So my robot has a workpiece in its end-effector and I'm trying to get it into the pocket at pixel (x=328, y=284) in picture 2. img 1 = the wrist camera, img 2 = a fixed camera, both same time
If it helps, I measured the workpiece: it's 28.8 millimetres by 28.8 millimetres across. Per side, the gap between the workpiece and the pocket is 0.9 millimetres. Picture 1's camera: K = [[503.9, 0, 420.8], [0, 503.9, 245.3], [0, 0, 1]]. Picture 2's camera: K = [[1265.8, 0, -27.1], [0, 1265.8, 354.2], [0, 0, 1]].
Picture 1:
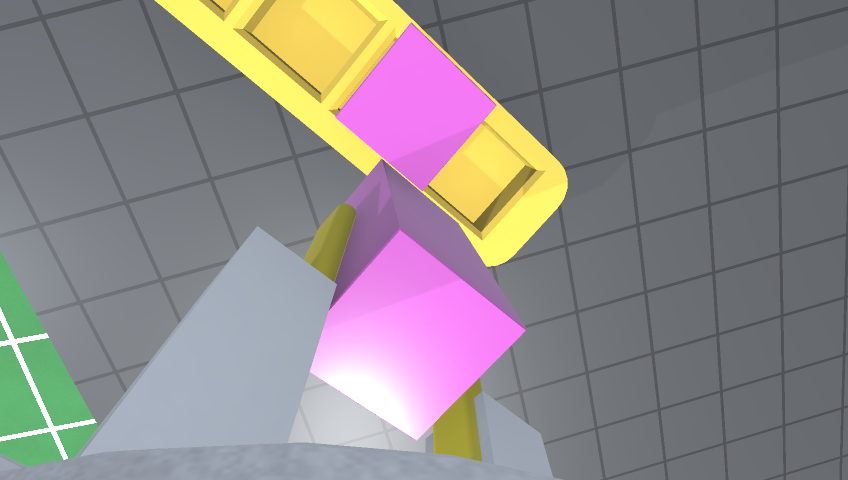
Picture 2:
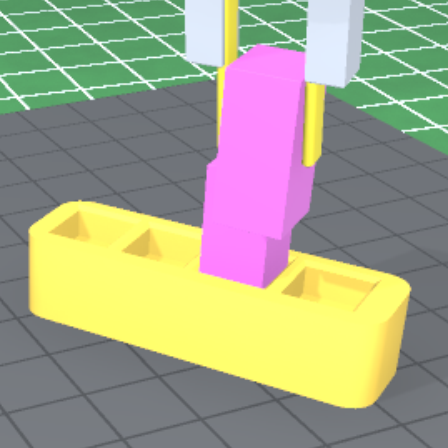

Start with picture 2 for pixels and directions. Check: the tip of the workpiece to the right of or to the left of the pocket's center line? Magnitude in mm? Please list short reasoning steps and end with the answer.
Tip at (260, 216), pocket at (328, 284)
Gap along the axis ≈ 38.0 mm
Pushed straight in, it lands at (251, 301)
Its miss has a component of 73.9 px to the left
Scale that way ≈ 2.48 px/mm
Offset = 73.9 / 2.48 = 29.8 mm
Final answer: Left, 29.8 mm
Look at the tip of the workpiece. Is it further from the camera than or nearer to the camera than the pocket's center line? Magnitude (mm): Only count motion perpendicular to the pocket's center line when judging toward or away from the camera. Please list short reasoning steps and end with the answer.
Picture 2: tip at (260, 216), pocket at (328, 284)
Picture 1: tip at (387, 229), pocket at (480, 176)
Let g be the gap along the axis, d the offset away from picture 2's camera, and s the offset to the right in picture 2
s ≈ -29.7 mm
In picture 2 it looks 23.5 mm out along the axis: 0.89 g + 0.46 d + 0.01 s = 23.5
In picture 1 it looks 27.3 mm across the axis (down is positive): -0.98 d - 0.22 s = 27.3
Solving: g = 37.7 mm, d = -21.2 mm
Final answer: Nearer, 21.2 mm
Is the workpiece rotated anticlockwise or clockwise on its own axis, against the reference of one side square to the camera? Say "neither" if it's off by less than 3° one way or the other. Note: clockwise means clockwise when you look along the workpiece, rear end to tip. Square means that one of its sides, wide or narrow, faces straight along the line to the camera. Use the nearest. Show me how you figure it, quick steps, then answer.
Across its tip, its midline runs from (226, 208) to (295, 225)
Square to the camera, that would run from (223, 213) to (297, 220)
So it's rolled about 20° clockwise
Final answer: Clockwise
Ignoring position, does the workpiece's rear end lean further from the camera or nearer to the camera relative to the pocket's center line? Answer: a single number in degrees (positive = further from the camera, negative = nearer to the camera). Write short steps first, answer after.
Tip at (260, 216)
50 mm back along its center line: (274, 96)
If it were straight, that would be at (272, 95)
The difference has a component of 1.5 px nearer to the camera
At about 0.92 px/mm, that's 1.5 / 0.92 = 1.6 mm
Its rear end leans asin(1.6 / 50) = 2° that way, so its tip points further from the camera
Final answer: -2
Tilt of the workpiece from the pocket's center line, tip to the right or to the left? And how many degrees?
Left, 1°
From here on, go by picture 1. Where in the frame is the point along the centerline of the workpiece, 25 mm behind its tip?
(393, 261)
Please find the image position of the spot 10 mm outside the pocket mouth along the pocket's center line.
(487, 181)
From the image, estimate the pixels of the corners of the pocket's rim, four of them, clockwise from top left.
(478, 114), (538, 171), (482, 233), (421, 181)
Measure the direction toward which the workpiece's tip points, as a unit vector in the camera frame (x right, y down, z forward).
[-0.12, -0.33, 0.94]
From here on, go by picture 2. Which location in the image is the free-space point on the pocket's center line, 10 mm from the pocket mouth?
(331, 263)
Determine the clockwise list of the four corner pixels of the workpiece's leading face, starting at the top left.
(211, 222), (241, 194), (308, 211), (280, 240)
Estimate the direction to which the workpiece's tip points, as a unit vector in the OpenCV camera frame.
[0.02, 0.84, 0.55]
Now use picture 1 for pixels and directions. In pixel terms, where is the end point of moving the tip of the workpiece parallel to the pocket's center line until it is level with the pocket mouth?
(381, 201)
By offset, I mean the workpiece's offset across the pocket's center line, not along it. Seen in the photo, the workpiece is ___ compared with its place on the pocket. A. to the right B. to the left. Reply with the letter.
B
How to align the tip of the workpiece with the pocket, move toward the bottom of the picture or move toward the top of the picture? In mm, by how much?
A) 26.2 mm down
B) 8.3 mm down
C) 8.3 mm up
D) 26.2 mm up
C
